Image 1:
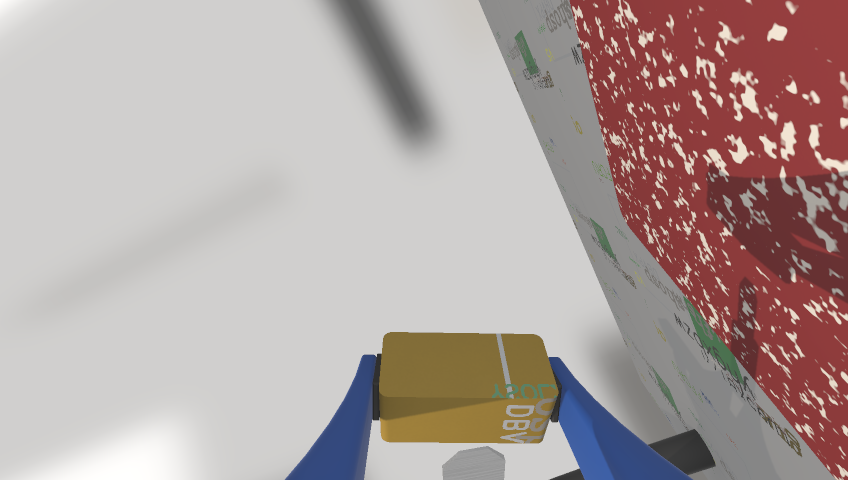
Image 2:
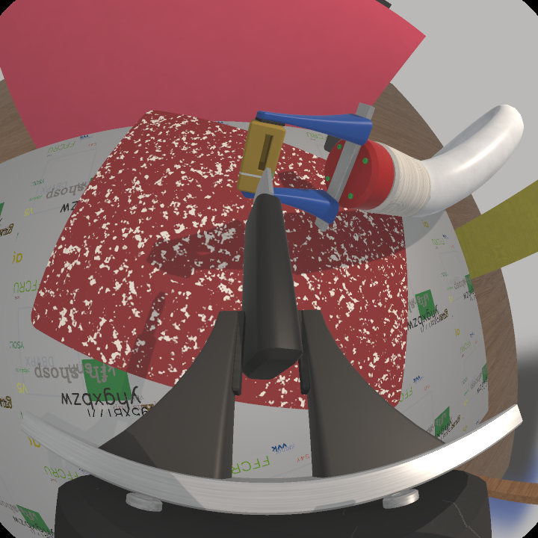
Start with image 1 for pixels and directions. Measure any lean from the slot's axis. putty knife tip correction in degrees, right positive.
6
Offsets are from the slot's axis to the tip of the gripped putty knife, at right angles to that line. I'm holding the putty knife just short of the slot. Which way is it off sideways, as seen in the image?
Right.
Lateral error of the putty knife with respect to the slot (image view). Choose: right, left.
Right
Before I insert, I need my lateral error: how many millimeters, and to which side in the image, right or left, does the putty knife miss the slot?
12 mm, right
